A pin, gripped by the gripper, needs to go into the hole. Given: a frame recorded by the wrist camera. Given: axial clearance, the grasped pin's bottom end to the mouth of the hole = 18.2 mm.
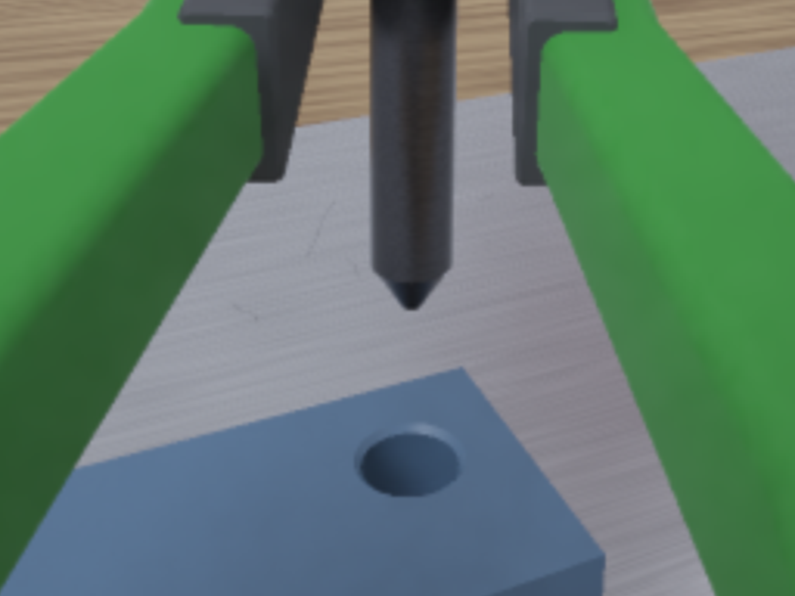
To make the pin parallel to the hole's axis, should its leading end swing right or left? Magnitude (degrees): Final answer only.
0 degrees

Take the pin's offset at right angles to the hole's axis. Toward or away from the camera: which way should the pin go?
Away from the camera

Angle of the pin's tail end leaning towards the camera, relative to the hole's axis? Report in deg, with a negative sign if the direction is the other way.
0

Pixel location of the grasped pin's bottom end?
[411, 305]

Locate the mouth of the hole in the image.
[410, 458]

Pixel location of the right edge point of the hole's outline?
[458, 457]

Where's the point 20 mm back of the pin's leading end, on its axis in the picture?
[412, 112]

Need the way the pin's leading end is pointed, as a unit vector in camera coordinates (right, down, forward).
[-0.03, 0.96, 0.29]

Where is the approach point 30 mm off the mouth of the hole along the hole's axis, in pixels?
[411, 190]

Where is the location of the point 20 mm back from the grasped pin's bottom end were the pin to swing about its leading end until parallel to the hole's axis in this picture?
[412, 113]

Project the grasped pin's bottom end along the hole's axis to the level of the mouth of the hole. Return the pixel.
[410, 464]

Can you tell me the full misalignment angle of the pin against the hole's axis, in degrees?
0

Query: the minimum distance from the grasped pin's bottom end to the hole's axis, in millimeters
0.9
